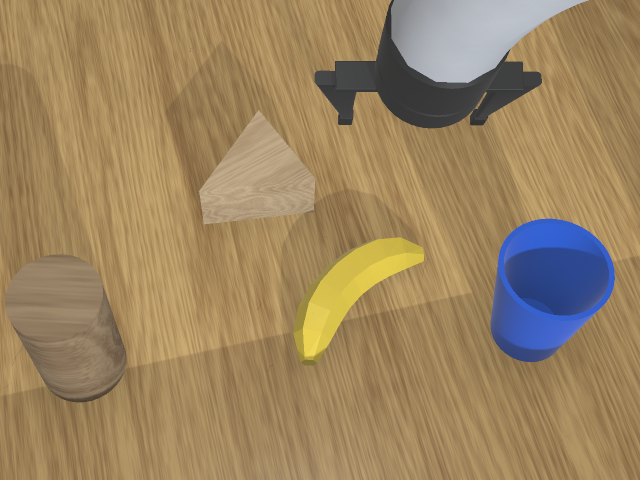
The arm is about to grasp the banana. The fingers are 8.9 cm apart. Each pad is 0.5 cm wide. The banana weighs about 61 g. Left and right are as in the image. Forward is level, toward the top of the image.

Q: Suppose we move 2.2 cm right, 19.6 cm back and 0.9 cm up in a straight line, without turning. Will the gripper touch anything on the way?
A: Yes.
